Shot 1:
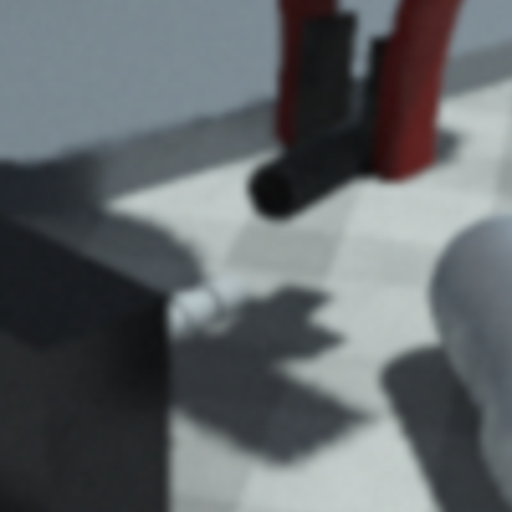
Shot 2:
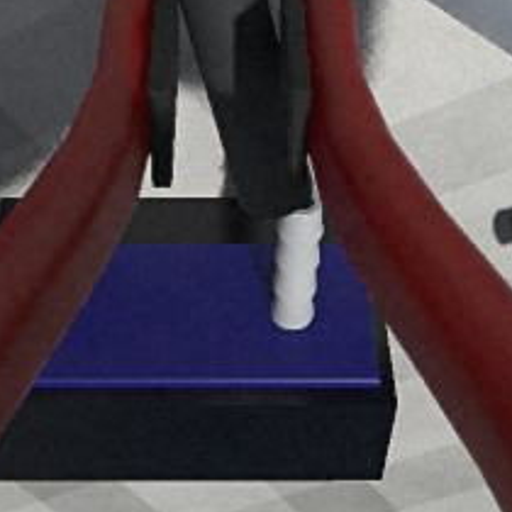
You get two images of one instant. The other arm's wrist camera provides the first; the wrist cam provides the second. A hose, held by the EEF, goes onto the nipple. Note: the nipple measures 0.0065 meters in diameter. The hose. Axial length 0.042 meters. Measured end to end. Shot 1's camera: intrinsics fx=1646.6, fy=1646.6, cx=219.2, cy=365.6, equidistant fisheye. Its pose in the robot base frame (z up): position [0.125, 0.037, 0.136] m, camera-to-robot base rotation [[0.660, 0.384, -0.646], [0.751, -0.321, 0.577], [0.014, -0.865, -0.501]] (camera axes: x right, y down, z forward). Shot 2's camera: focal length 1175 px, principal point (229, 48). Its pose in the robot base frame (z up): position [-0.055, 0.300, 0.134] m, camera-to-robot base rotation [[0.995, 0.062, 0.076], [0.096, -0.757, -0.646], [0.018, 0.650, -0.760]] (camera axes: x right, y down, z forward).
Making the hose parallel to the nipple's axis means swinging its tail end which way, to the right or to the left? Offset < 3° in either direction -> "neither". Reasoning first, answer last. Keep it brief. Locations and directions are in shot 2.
Leading end at (276, 193)
20 mm back along its center line: (242, 67)
If it were straight, that would be at (285, 73)
The difference has a component of 43.8 px to the left
At about 8.79 px/mm, that's 43.8 / 8.79 = 5.0 mm
Its tail end leans asin(5.0 / 20) = 14° that way, so its leading end points to the right
Answer: Right
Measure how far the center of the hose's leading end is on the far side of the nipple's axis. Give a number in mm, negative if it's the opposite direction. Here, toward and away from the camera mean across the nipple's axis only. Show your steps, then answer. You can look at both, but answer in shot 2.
Shot 2: leading end at (276, 193), nipple at (302, 201)
Shot 1: leading end at (273, 193), nipple at (236, 291)
Let g be the gap along the axis, d the offset away from shot 2's camera, and s the offset to the right in shot 2
s ≈ -3.5 mm
In shot 2 it looks 0.6 mm out along the axis: 0.67 g + 0.74 d + 0.01 s = 0.6
In shot 1 it looks 11.1 mm out along the axis: 0.77 g - 0.32 d + 0.56 s = 11.1
Solving: g = 12.6 mm, d = -10.5 mm
Answer: -10.5
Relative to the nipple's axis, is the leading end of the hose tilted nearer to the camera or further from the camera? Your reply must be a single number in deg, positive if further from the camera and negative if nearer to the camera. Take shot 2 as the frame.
-3
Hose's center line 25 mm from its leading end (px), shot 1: (347, 152)
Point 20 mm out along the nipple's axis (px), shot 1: (326, 249)
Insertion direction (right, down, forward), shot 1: [-0.70, 0.35, -0.62]
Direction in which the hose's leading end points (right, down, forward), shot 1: [-0.51, 0.35, -0.79]
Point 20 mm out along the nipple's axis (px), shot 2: (313, 94)
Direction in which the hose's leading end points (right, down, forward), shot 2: [0.22, 0.79, 0.58]
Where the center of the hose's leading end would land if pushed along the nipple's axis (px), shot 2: (271, 258)
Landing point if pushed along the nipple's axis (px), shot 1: (213, 218)
